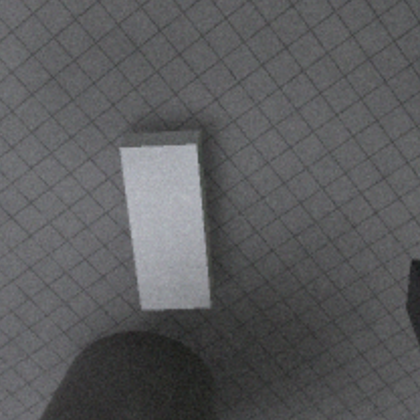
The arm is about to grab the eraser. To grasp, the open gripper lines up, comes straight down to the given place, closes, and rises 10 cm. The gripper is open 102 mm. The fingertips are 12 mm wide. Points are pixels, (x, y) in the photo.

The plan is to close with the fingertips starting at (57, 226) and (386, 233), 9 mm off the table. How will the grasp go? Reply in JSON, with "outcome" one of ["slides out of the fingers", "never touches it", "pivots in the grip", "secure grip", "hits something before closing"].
{"outcome": "secure grip"}
